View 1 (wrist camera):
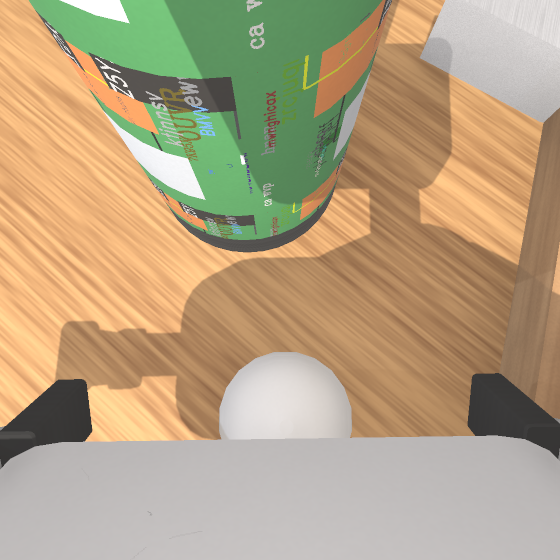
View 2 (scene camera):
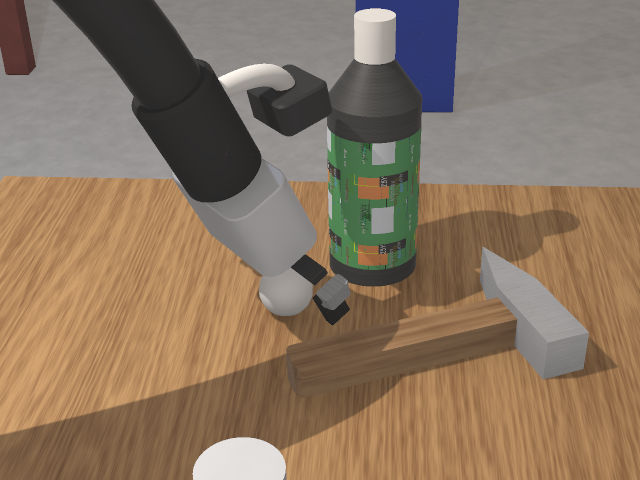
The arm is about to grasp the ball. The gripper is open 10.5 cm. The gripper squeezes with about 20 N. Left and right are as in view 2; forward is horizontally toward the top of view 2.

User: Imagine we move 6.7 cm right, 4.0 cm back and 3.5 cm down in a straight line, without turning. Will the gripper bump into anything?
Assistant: Yes.
